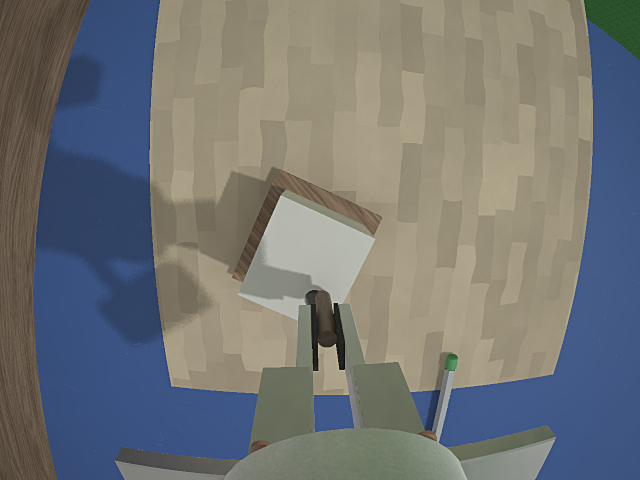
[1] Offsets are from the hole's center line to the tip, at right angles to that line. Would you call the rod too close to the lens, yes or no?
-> Yes
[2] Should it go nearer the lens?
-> No
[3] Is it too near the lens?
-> Yes
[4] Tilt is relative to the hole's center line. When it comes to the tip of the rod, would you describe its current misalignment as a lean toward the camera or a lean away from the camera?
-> Toward
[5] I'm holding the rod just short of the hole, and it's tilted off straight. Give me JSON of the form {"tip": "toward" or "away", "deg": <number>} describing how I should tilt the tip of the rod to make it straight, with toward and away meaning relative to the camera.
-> {"tip": "away", "deg": 2.2}
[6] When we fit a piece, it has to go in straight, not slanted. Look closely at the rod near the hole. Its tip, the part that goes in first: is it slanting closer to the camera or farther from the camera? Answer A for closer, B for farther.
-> A
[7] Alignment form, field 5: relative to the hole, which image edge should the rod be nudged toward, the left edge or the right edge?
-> Left edge
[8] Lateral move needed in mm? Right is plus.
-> -4.6 mm
